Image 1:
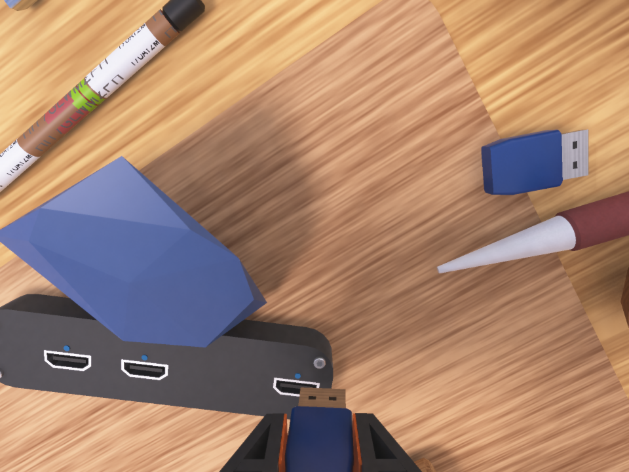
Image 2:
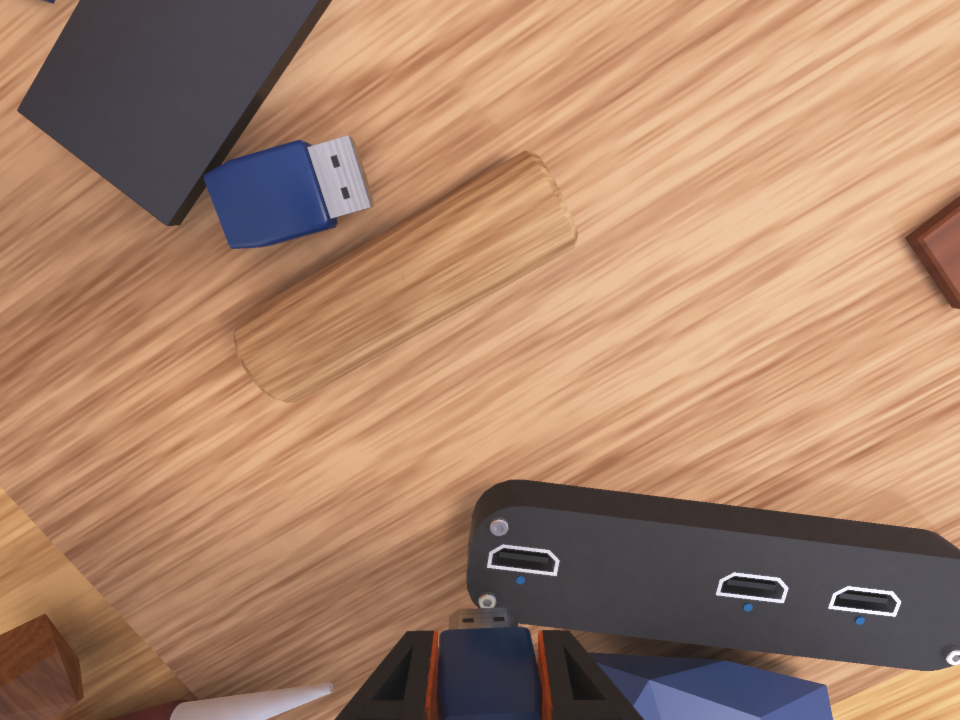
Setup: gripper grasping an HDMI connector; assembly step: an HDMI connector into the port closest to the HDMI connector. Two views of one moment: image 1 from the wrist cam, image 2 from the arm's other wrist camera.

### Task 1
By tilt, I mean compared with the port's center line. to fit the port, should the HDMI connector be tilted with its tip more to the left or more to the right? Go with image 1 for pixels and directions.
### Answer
left

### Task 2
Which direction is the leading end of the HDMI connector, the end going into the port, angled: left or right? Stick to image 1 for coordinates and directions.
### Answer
right

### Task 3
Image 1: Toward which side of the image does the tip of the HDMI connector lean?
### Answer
Right

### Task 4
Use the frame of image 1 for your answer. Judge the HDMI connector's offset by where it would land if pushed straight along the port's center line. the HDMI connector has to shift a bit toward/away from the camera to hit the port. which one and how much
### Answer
away, 6.7 mm

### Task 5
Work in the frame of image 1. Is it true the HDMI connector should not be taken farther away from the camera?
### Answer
No

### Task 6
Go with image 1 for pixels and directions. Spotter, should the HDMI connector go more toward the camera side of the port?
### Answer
No

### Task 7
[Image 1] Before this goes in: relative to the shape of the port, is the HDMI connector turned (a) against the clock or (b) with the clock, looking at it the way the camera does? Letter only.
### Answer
a

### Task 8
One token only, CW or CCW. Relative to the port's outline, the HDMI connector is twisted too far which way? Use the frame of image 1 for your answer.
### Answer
CCW

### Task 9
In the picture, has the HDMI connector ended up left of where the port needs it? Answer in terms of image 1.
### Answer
No

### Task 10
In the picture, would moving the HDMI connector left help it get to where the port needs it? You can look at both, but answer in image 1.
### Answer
Yes

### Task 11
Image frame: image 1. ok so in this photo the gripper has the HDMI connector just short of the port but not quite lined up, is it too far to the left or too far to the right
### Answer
too far to the right

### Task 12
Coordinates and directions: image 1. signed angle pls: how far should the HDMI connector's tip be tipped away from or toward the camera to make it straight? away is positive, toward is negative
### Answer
+6°

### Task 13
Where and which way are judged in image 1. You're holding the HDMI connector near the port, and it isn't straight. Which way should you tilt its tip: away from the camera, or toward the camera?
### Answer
away
